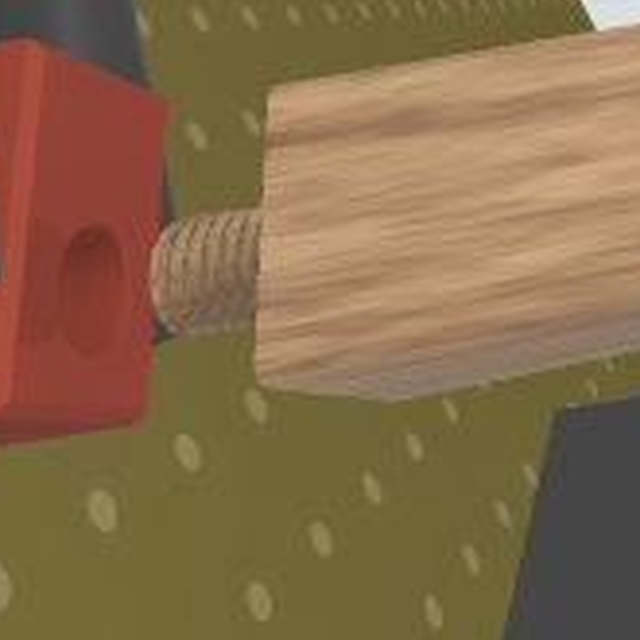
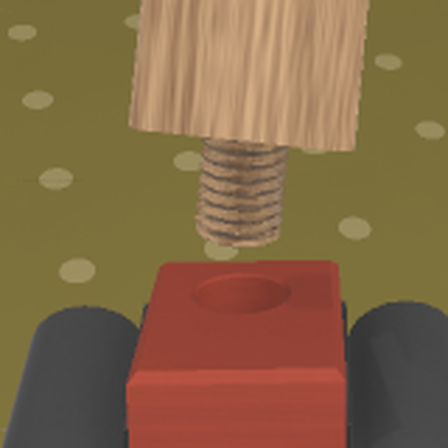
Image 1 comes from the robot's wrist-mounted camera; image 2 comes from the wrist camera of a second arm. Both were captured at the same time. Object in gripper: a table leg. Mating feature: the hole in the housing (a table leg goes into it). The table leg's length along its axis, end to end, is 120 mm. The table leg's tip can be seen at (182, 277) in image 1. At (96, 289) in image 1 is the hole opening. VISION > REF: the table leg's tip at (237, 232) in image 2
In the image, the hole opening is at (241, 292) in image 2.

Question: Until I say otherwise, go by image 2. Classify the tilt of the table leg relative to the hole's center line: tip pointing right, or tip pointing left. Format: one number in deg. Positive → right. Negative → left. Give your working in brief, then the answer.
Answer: Tip at (237, 232)
20 mm back along its center line: (253, 63)
If it were straight, that would be at (233, 62)
The difference has a component of 20.5 px right
At about 9.14 px/mm, that's 20.5 / 9.14 = 2.2 mm
Its tail end leans asin(2.2 / 20) = 6° that way, so its tip points left
So: -6
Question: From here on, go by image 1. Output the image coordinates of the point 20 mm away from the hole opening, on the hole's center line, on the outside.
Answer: (321, 253)
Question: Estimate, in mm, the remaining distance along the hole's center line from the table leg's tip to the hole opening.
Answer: 7.5 mm
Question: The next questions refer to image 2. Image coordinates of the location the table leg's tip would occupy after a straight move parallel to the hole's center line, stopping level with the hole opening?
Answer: (239, 292)
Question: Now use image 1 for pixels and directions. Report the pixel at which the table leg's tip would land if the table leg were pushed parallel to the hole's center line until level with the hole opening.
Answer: (97, 291)
